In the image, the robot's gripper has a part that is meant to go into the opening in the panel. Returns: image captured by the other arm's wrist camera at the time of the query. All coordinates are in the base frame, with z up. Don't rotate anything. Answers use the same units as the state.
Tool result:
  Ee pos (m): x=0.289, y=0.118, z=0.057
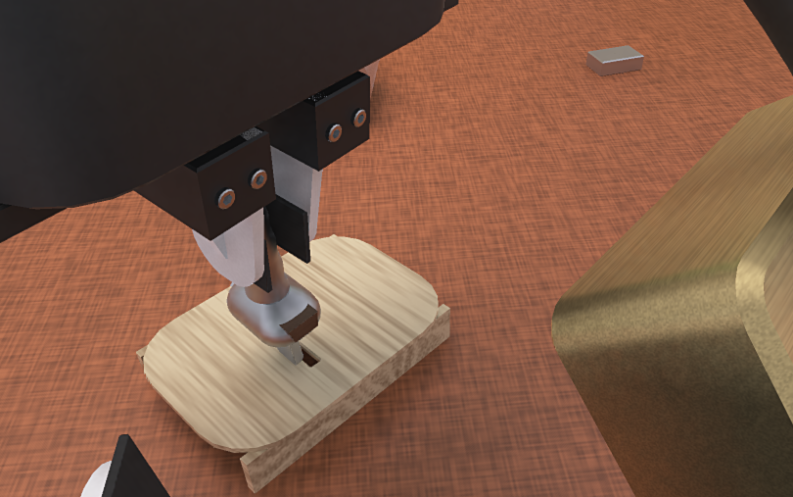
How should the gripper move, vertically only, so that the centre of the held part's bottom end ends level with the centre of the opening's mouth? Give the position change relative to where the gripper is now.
x=0.000, y=0.000, z=0.000
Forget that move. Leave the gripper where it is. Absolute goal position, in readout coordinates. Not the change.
x=0.289, y=0.118, z=0.057
